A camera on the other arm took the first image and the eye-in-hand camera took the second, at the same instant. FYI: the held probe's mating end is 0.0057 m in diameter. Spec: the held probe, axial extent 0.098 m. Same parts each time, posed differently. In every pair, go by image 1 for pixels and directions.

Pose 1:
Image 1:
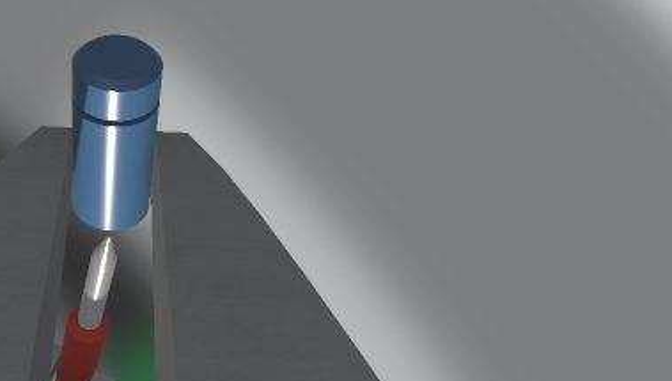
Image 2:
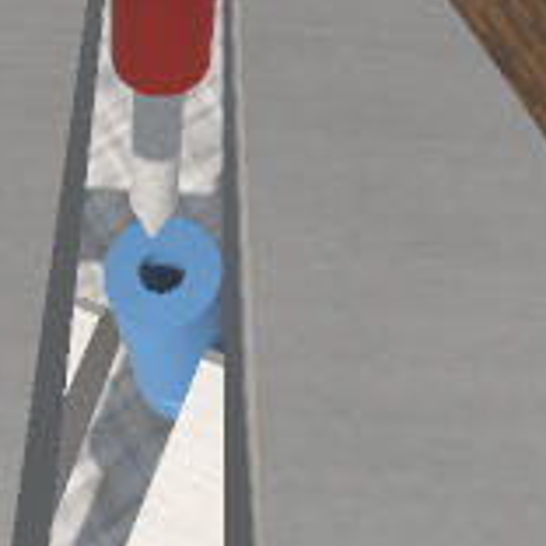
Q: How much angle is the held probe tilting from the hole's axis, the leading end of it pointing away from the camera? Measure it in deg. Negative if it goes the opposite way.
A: -6.2

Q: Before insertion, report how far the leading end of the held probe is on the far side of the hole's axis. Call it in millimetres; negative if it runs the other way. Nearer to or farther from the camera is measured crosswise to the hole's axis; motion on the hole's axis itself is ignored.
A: 0.1

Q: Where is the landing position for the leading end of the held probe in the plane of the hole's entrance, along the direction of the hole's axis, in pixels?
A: [110, 201]

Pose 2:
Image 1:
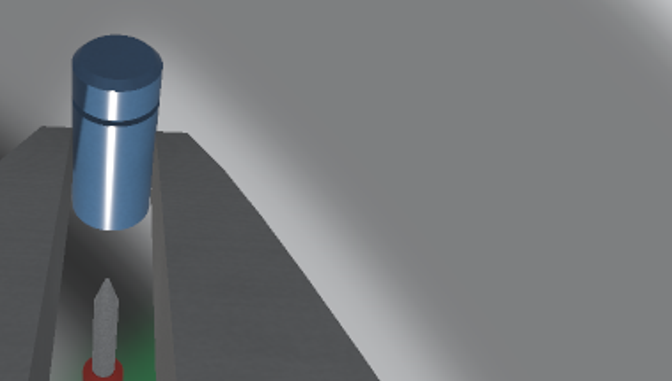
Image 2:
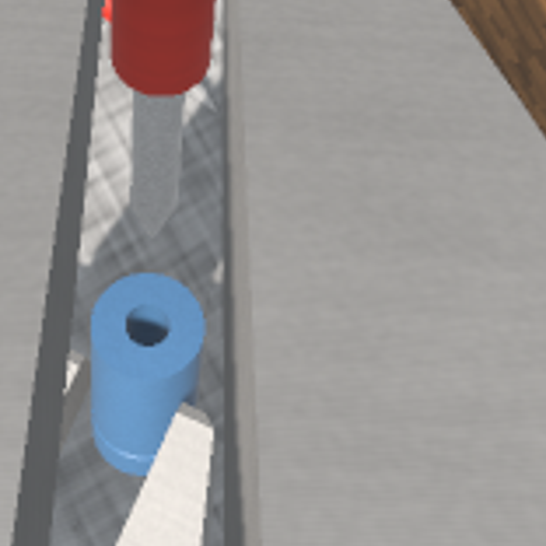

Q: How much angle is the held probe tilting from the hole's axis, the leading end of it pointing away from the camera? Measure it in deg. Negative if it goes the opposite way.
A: 0.0

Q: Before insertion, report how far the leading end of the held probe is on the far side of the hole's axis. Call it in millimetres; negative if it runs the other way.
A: 0.0

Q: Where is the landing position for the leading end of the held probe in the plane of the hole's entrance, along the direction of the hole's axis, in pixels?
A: [110, 201]

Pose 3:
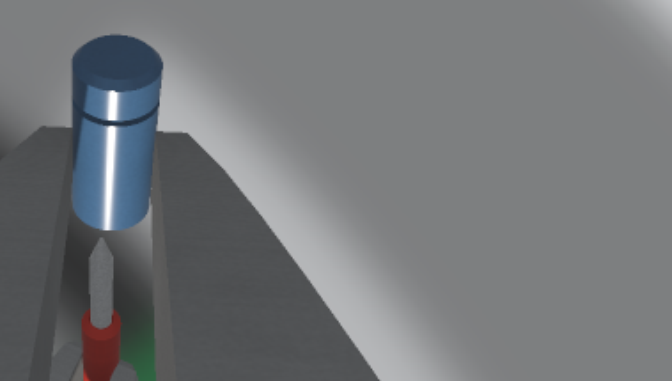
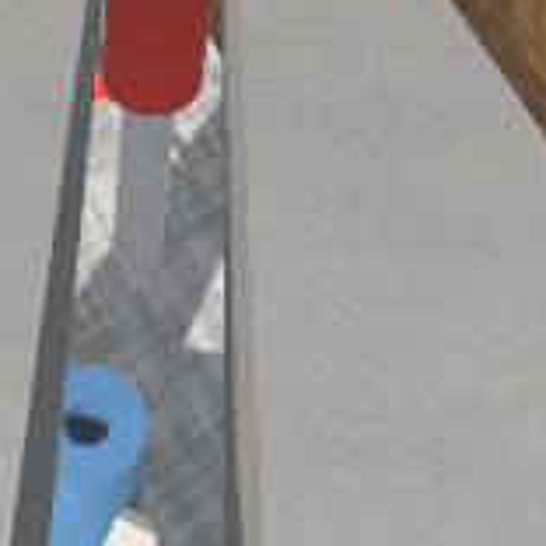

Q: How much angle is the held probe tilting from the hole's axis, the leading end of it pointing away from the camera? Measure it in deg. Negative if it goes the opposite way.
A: -5.7

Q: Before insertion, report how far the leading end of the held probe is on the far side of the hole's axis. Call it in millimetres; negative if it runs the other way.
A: 8.7

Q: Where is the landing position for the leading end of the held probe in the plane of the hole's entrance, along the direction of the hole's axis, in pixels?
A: [103, 171]

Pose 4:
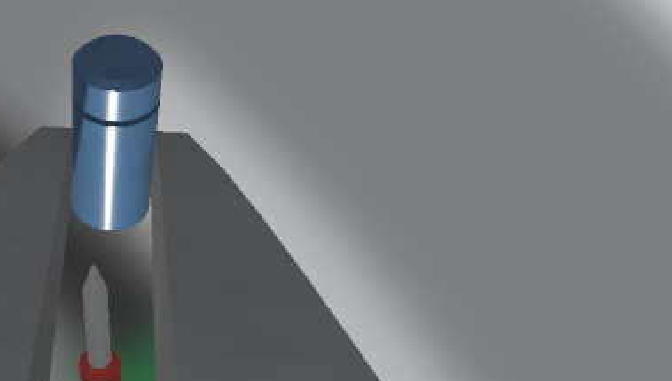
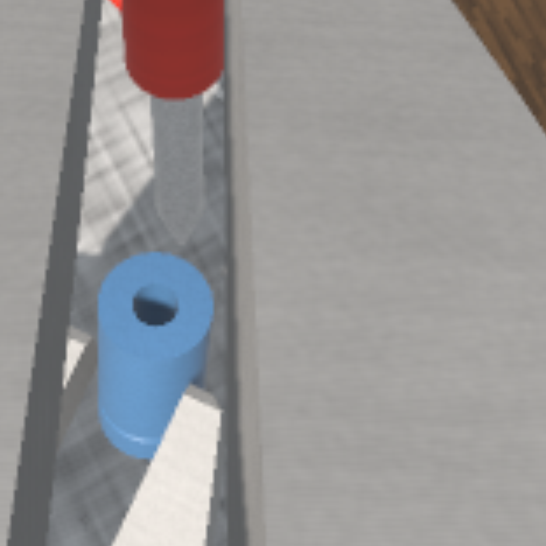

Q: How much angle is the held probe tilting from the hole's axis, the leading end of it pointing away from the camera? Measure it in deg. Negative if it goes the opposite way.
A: 0.6

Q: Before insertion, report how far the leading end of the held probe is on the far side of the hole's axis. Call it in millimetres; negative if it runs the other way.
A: -0.3

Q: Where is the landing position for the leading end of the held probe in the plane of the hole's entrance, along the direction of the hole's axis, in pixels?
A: [95, 202]
